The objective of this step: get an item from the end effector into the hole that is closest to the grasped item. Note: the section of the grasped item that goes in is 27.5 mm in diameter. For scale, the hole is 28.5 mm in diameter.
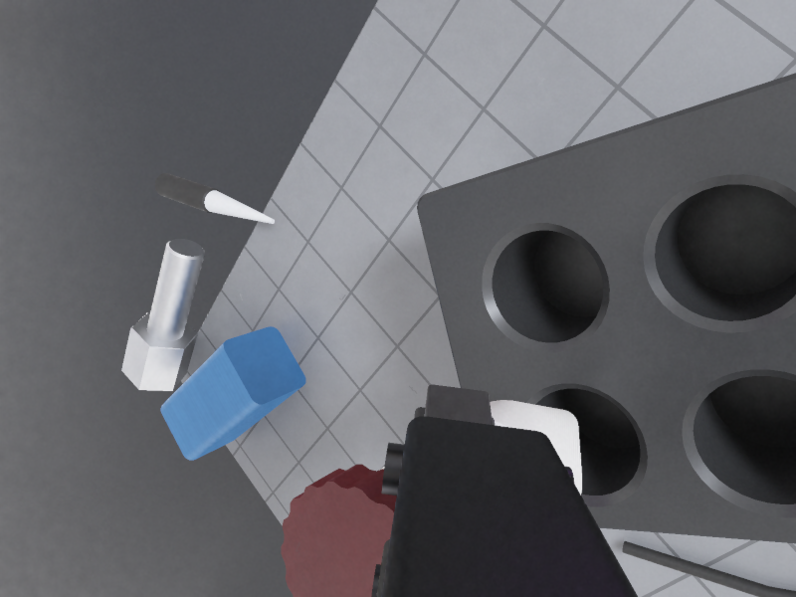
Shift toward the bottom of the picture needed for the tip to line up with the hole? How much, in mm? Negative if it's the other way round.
+8
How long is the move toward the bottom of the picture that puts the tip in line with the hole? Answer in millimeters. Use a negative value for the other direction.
+8
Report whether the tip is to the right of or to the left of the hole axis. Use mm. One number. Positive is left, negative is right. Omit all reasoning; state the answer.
+2
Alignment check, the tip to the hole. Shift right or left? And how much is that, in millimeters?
right, 2 mm
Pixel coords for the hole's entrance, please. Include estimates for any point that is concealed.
(578, 445)
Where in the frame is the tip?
(564, 423)
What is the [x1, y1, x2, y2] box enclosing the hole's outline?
[524, 391, 638, 499]
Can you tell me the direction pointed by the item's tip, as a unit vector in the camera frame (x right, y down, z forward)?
[0.62, -0.17, 0.77]
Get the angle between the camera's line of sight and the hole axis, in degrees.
30°
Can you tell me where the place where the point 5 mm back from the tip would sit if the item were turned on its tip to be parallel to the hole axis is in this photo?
(557, 431)
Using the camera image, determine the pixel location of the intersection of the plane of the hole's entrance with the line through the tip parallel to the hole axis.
(573, 412)
